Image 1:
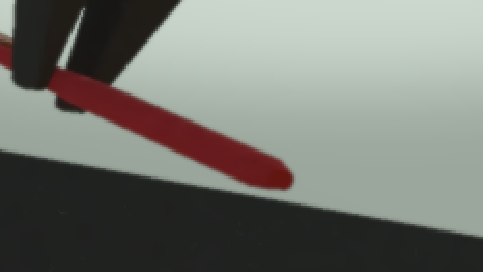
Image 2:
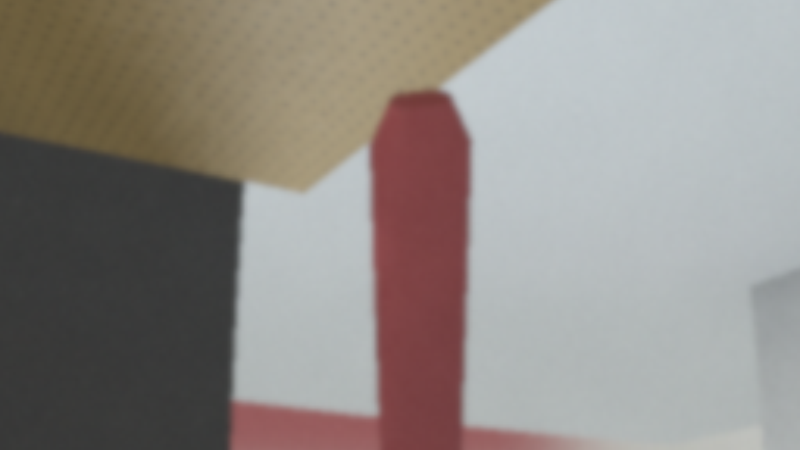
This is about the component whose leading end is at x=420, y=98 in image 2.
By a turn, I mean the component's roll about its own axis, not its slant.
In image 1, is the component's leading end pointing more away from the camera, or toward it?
toward
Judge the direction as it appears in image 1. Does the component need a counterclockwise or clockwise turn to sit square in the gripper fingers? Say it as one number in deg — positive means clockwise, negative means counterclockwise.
15
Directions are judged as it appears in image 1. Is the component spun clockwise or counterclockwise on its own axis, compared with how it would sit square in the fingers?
counterclockwise
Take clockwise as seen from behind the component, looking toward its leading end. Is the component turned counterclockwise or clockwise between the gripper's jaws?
clockwise
